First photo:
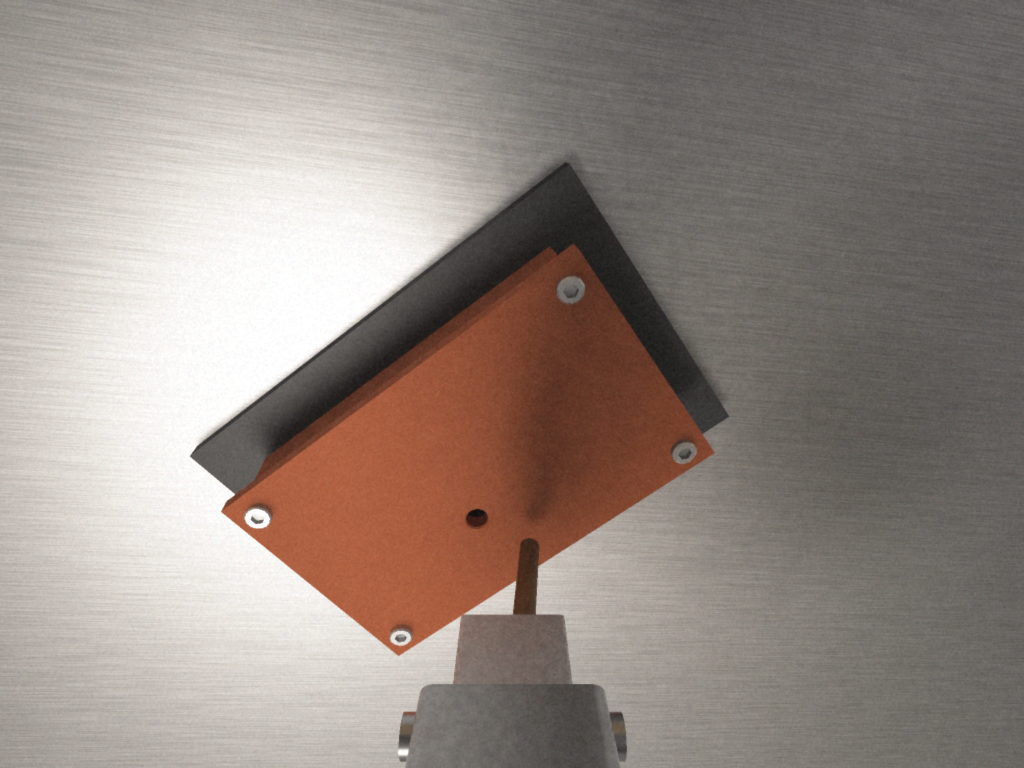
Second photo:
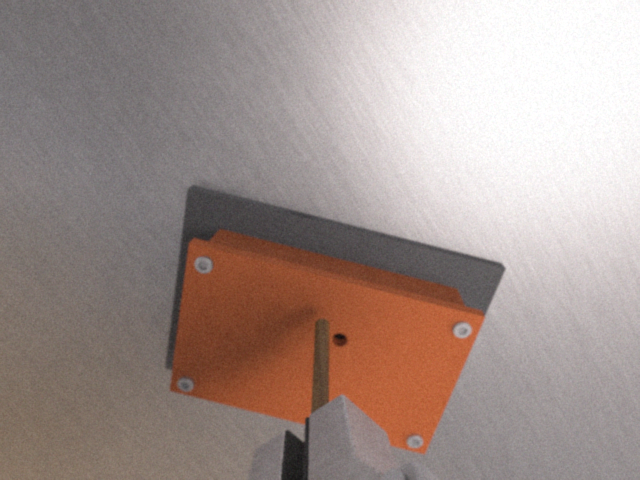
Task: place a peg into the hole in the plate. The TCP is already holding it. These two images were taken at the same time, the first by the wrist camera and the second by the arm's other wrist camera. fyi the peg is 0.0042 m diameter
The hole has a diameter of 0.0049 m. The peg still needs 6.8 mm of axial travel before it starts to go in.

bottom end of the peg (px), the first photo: (529, 545)
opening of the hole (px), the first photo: (477, 519)
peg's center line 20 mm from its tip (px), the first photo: (524, 608)
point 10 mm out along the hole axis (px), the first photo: (479, 548)
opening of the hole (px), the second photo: (339, 340)
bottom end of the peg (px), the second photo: (322, 323)
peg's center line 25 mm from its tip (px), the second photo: (320, 394)
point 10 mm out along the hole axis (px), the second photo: (338, 359)
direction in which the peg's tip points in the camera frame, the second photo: [0.02, -0.53, 0.85]
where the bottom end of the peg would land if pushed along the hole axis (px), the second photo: (323, 311)
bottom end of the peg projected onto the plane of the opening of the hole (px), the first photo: (525, 526)
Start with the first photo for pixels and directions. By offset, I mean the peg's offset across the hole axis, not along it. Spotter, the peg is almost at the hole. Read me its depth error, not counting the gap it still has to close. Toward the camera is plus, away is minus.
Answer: -4 mm
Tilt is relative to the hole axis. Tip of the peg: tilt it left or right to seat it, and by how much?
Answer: Left by 10°
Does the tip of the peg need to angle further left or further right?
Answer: Further left
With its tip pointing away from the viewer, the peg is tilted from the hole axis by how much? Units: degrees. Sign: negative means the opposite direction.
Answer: 6
